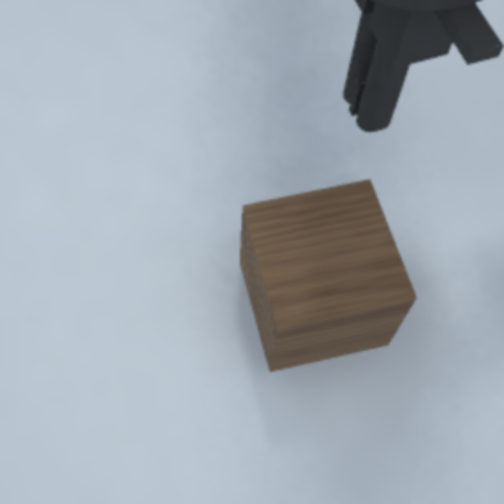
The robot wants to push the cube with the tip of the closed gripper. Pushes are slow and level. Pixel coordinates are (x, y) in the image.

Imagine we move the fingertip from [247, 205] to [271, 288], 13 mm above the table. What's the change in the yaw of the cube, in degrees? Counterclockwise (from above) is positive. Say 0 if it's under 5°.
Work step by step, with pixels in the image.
In the image, it goes mostly down.
The center of mass is at [318, 278]. Projected to the push's height, it's at [314, 291].
The push's line passes left of the center of mass.
Pushing down, left of the center of mass, turns it counterclockwise.
Answer: 34
